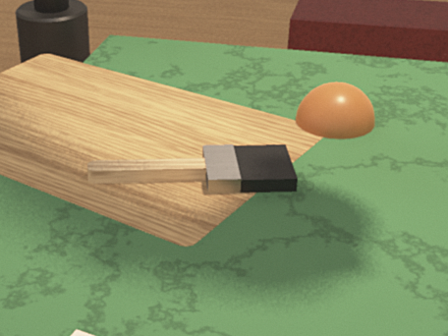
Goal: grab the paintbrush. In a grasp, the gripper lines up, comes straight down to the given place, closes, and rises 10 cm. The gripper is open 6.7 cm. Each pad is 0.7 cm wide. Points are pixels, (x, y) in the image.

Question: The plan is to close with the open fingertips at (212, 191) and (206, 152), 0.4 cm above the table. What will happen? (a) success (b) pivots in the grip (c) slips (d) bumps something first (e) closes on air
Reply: a
